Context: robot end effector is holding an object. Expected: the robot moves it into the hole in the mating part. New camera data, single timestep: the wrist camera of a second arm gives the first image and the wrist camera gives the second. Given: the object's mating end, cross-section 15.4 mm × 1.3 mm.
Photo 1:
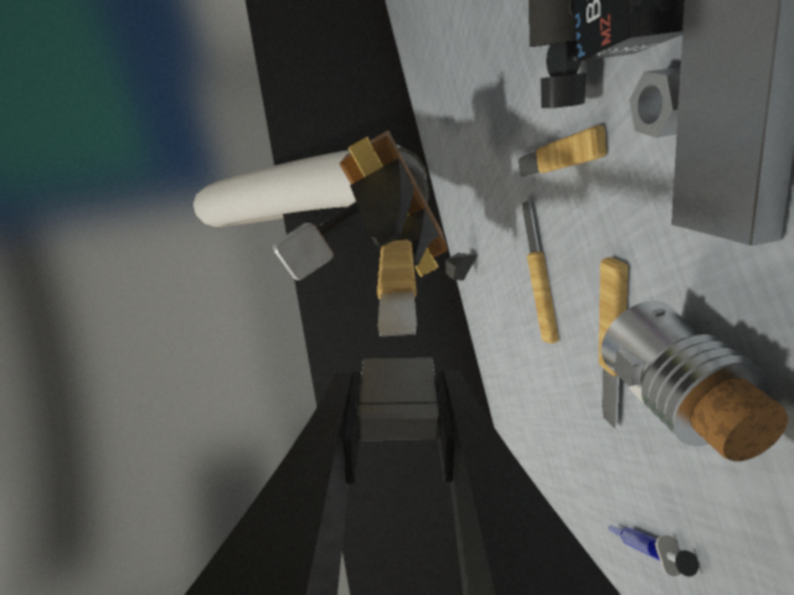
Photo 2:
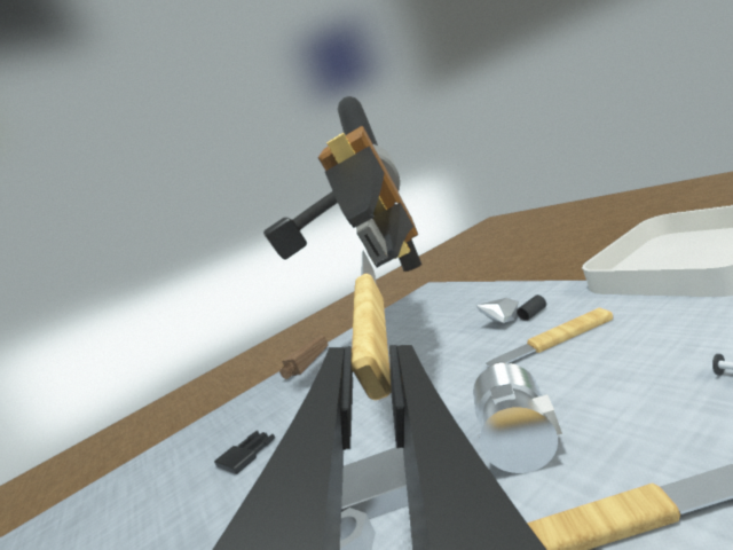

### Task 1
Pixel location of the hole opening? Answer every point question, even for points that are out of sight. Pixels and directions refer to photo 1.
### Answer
[398, 369]

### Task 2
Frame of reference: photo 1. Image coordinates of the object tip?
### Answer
[397, 334]

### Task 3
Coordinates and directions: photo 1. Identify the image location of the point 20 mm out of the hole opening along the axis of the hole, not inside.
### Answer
[397, 341]

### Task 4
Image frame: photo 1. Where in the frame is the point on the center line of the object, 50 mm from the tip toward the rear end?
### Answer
[396, 286]

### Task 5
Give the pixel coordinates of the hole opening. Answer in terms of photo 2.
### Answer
[372, 245]

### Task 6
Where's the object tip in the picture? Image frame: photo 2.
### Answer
[368, 259]

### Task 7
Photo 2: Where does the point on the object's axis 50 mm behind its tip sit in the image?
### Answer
[369, 297]

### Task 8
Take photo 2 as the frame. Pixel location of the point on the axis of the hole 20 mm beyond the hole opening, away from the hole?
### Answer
[372, 256]

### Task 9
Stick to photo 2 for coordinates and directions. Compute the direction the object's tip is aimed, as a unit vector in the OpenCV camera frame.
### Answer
[-0.02, -0.38, 0.93]

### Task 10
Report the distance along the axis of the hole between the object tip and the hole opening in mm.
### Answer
20.3 mm

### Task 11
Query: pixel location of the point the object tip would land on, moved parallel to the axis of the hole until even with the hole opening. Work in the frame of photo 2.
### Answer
[367, 247]

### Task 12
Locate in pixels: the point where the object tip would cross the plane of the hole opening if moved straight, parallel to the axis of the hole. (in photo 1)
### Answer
[397, 362]

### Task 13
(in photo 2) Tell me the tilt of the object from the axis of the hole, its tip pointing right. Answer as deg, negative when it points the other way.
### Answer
0

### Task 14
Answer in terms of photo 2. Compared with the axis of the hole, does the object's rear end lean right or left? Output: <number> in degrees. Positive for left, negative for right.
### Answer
0

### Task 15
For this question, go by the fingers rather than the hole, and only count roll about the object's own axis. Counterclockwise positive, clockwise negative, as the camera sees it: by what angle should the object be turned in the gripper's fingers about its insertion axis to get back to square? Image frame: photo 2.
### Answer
-25°

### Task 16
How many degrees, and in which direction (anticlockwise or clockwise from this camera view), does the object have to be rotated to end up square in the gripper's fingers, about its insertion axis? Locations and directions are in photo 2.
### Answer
25°, clockwise

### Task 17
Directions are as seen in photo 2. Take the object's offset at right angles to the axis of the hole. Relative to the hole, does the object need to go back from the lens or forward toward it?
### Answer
Forward toward the lens, 1.2 mm.
